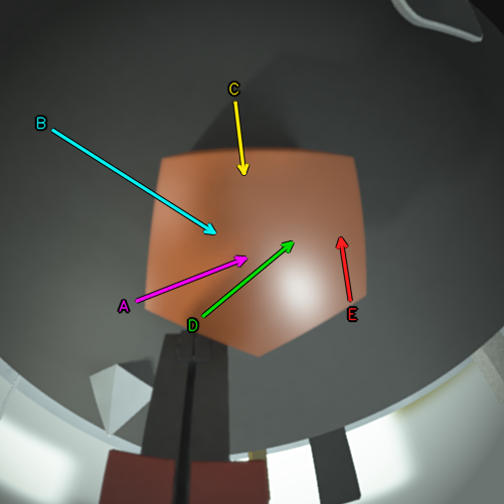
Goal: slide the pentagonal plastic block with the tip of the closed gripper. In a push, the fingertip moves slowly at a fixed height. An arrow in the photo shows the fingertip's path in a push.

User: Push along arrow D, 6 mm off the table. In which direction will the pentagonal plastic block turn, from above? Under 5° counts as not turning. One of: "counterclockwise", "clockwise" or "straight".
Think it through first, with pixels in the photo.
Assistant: The push goes from (203, 315) to (291, 243).
In the photo, it goes mostly right.
The center of mass is at (253, 237). Projected to the push's height, it's at (249, 223).
The push's line passes below the center of mass.
Pushing right, below the center of mass, turns it counterclockwise.
Answer: counterclockwise
